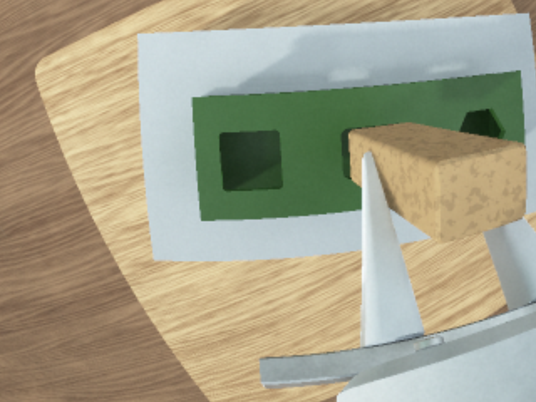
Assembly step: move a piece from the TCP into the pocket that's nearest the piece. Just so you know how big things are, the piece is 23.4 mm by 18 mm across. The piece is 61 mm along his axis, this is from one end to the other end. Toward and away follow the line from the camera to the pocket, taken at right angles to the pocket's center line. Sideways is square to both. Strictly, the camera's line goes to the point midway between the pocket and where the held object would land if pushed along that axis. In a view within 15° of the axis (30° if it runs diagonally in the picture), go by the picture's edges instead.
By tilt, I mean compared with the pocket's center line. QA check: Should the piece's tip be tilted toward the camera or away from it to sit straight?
The tip should be tilted 5° away from the camera.
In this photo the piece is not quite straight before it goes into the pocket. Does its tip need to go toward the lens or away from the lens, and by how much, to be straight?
Away from the lens, 5°
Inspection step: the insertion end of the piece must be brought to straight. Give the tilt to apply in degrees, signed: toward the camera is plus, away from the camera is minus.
-5°
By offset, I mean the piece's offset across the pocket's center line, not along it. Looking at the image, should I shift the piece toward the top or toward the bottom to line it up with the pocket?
Shift it toward the bottom of the image.
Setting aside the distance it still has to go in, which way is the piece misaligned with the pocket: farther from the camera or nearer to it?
Nearer
